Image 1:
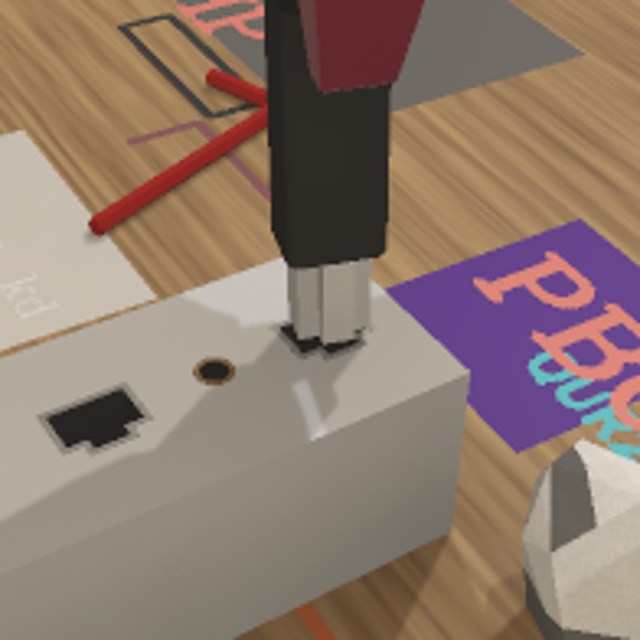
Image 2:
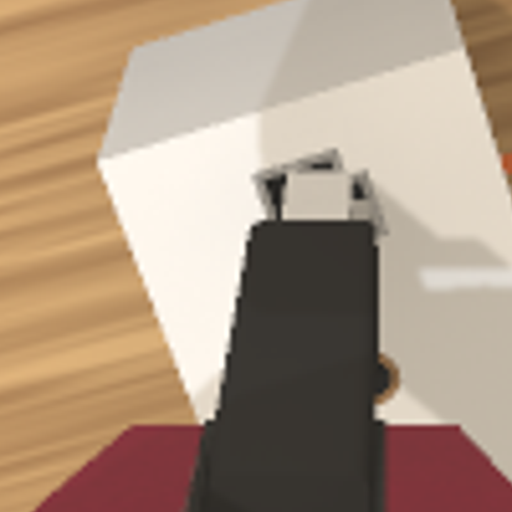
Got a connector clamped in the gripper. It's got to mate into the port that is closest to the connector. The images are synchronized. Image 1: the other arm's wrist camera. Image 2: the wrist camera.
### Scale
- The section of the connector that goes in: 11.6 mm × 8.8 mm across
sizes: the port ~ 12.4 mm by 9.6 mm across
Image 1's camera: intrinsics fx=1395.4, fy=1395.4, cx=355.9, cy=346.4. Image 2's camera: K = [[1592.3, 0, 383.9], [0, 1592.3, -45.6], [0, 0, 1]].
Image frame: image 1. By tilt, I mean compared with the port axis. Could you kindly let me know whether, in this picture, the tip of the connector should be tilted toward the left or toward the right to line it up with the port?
The tip should be tilted toward the left.
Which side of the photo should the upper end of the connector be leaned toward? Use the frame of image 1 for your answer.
The right.
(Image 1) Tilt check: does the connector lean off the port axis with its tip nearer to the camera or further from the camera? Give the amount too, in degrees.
2.6 deg nearer
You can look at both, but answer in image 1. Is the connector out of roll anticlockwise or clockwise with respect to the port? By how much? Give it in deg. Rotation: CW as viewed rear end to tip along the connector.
17.2 deg clockwise
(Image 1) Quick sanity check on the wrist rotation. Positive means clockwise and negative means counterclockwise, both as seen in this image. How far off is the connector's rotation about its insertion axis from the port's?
17.2°
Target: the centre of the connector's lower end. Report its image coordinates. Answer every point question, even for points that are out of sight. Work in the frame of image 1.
[329, 322]
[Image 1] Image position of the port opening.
[324, 328]
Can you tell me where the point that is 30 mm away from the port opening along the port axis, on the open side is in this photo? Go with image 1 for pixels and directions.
[328, 169]
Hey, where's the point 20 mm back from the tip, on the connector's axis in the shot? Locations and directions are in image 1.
[328, 215]
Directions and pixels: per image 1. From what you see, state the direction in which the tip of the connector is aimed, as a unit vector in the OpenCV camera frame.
[-0.01, 0.79, 0.62]
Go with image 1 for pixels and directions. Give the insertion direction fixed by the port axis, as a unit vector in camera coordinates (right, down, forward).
[-0.03, 0.76, 0.65]
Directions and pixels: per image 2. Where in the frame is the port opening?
[315, 221]
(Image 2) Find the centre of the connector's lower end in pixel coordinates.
[320, 221]
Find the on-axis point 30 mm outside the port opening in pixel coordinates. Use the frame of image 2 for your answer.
[318, 367]
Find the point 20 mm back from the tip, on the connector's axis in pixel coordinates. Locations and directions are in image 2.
[311, 316]
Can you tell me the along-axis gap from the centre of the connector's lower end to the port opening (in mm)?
1.5
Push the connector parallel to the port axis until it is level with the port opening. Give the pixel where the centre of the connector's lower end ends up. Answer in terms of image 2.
[319, 215]
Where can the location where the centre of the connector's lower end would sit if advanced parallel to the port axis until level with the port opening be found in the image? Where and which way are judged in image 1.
[329, 329]
